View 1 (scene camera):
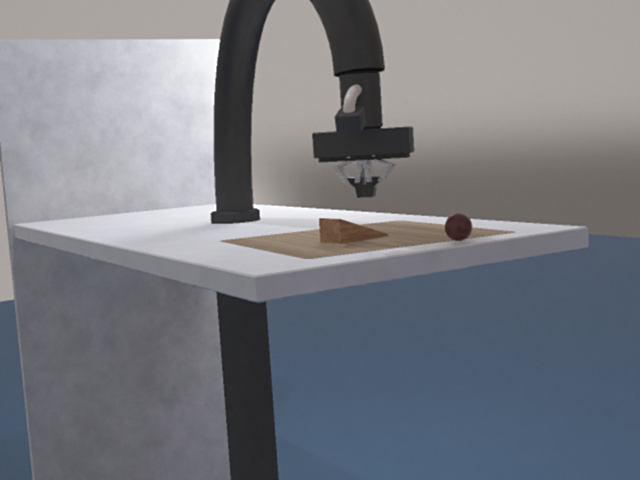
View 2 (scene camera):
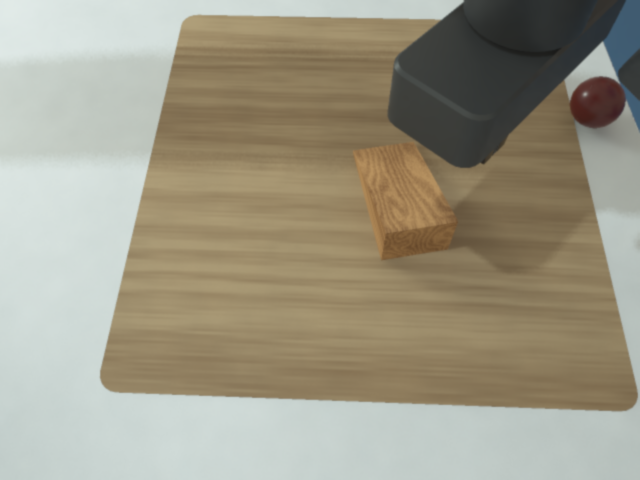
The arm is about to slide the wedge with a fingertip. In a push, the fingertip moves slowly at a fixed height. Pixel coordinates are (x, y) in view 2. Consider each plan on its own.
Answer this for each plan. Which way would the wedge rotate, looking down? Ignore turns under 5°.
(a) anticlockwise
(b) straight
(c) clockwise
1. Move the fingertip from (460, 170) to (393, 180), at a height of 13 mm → a
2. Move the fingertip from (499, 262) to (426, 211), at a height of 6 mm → b
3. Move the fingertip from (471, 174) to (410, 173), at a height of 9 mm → a
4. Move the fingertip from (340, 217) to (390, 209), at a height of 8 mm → b
